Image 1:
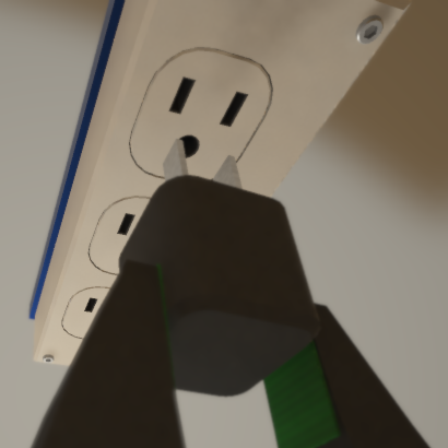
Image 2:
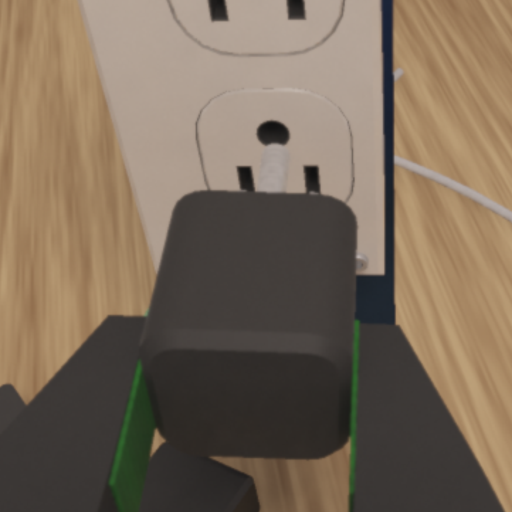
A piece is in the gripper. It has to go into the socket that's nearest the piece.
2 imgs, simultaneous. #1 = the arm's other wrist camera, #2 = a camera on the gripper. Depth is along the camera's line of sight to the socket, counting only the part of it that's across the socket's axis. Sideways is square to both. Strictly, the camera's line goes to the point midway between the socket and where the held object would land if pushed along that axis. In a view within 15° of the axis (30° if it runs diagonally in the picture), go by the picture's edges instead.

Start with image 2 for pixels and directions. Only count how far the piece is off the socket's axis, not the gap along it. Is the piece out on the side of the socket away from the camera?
No

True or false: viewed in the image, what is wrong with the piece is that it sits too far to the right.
True

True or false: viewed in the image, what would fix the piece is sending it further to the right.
False

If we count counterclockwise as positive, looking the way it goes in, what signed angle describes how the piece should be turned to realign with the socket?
3.6°

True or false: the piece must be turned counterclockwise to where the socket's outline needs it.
True

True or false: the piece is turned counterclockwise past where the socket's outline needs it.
False
